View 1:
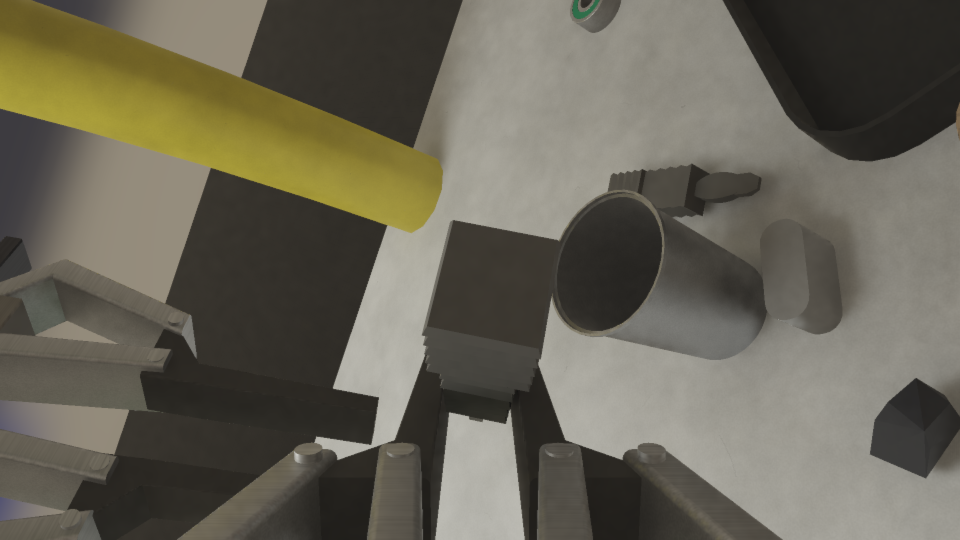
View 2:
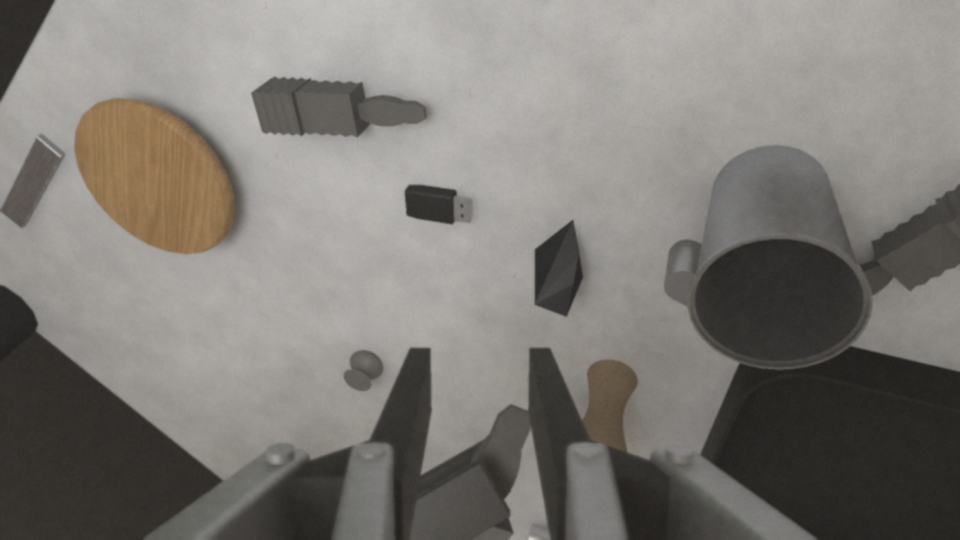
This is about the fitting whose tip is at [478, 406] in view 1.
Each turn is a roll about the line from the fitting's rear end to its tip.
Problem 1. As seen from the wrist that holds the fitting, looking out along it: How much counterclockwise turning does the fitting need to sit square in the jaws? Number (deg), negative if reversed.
11
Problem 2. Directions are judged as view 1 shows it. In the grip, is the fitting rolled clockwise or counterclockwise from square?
Clockwise
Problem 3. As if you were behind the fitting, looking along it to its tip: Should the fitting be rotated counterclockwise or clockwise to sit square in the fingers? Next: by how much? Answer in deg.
Counterclockwise, 11°
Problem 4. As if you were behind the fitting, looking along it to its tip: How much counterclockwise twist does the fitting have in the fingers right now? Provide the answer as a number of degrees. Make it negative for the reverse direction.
-11
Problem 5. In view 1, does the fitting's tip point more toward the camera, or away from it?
Away
